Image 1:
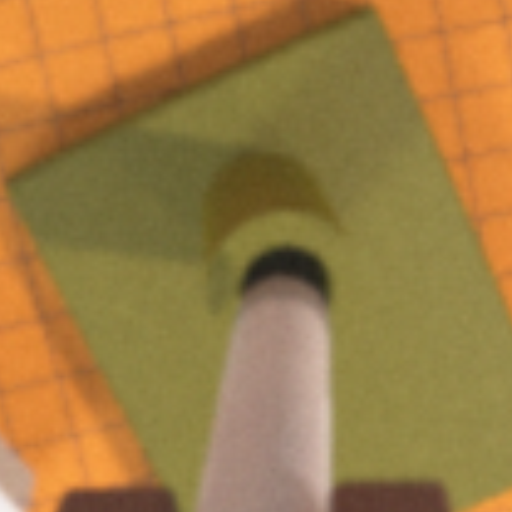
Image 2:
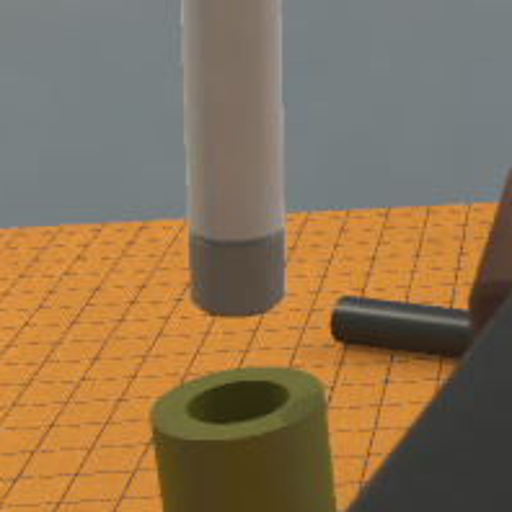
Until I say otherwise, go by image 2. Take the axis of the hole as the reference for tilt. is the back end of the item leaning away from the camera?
no

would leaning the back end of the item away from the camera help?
yes

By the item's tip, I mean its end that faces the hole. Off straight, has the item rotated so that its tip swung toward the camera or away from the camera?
Away from the camera

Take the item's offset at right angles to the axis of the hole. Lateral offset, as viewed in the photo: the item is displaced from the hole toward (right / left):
Right

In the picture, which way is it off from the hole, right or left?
right

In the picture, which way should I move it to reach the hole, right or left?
left

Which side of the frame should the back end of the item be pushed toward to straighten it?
Left

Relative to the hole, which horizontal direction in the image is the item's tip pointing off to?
Left

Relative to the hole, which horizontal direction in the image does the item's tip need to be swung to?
Right
